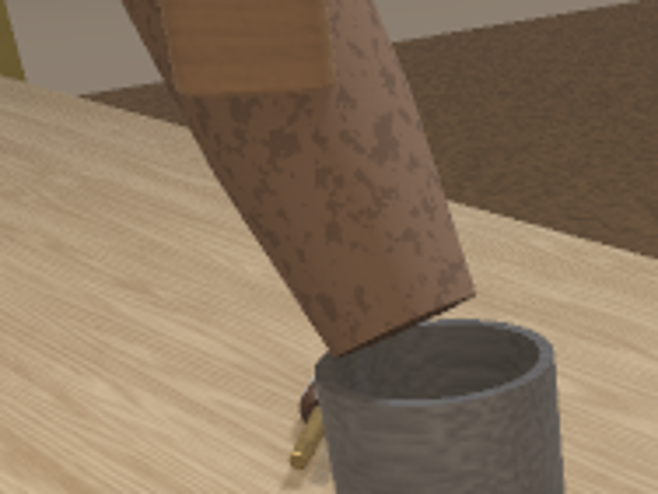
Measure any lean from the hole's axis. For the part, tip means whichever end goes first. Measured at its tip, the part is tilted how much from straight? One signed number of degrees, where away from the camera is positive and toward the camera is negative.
-21°
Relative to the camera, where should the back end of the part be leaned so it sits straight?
Toward the camera
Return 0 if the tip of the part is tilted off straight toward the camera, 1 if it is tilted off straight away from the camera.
0
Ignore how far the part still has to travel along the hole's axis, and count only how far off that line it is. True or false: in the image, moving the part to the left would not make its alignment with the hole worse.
False
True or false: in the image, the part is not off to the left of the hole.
False
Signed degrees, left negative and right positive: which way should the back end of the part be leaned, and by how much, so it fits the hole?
+18°
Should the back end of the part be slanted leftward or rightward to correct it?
It should be slanted rightward.
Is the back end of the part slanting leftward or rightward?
It slants leftward.
